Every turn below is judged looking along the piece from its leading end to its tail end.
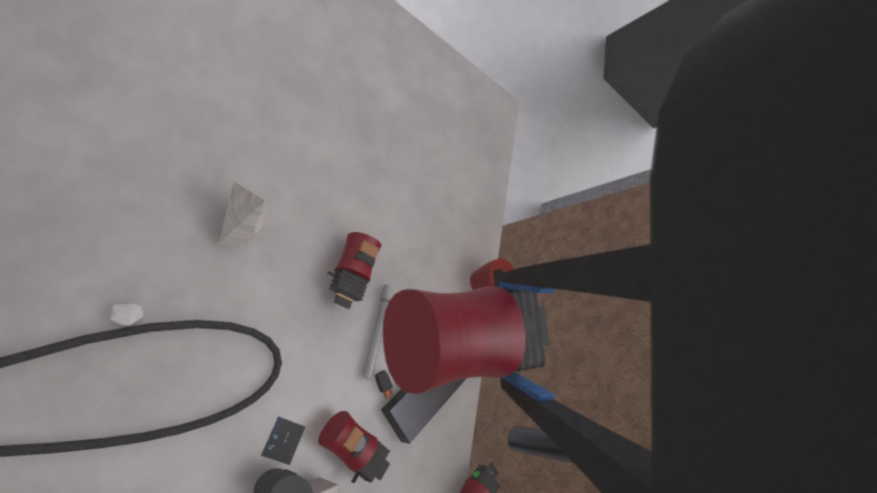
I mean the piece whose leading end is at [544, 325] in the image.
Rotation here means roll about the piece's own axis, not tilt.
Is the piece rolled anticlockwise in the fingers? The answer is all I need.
no
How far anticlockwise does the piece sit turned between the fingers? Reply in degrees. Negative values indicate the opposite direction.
-9
